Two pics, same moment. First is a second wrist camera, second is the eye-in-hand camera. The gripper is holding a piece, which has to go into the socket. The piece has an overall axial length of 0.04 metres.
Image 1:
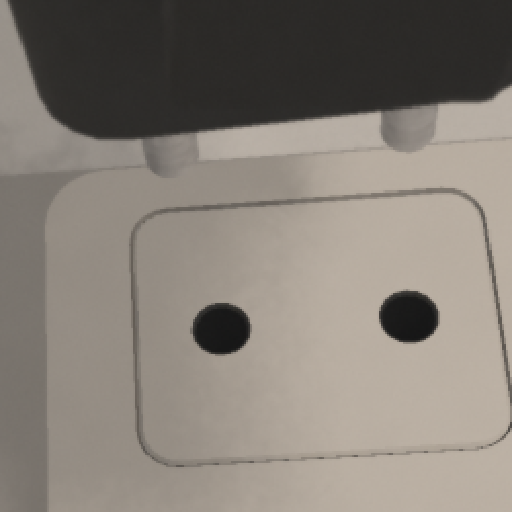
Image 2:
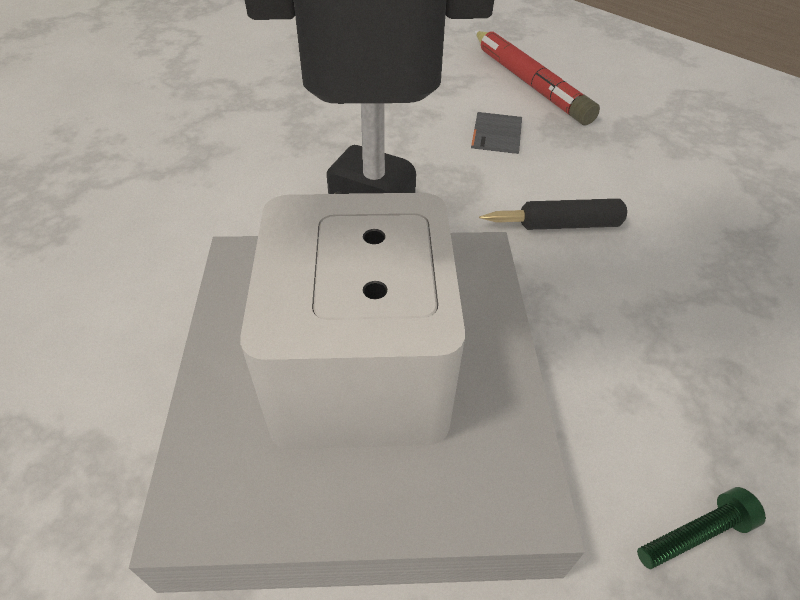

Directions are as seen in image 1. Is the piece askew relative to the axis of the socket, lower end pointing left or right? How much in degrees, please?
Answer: 4 degrees right
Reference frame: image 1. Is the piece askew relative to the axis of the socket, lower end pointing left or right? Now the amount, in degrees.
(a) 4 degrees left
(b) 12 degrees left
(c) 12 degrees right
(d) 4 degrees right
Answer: d
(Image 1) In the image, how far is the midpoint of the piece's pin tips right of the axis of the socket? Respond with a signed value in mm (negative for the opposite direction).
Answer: -3.6
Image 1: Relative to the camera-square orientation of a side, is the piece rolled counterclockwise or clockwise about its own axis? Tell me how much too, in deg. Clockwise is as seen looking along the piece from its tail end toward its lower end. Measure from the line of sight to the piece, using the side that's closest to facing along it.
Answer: 2 degrees counterclockwise
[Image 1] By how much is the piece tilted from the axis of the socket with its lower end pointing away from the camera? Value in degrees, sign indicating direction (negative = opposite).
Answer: 1
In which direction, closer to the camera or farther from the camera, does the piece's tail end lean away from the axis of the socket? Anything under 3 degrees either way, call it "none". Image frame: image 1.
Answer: none
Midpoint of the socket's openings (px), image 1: x=314, y=322
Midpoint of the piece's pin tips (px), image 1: x=288, y=146
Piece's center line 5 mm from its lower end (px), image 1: x=286, y=108
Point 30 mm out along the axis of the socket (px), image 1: x=333, y=149
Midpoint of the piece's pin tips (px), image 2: x=373, y=150
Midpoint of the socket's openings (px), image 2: x=374, y=262
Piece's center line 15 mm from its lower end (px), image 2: x=372, y=83
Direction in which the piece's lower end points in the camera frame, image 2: [-0.01, 0.70, 0.71]
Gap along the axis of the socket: 30.4 mm
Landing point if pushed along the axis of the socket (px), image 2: x=375, y=252
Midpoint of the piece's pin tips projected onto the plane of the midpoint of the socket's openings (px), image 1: x=278, y=322
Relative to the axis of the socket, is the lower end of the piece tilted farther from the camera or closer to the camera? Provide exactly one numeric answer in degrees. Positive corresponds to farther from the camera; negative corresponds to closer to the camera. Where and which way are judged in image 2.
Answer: -4
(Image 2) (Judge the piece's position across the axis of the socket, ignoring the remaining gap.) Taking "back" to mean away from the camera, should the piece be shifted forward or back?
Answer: forward
